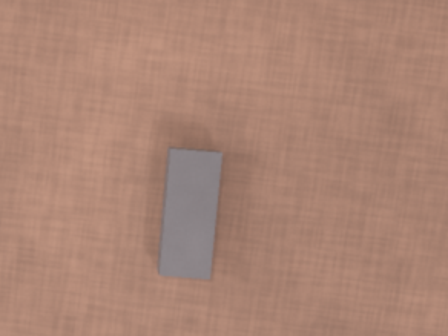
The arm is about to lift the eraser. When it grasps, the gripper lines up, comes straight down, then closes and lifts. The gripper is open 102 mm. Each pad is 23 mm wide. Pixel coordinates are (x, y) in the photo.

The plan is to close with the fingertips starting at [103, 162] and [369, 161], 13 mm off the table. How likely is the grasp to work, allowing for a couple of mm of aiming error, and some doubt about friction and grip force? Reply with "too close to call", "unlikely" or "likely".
unlikely
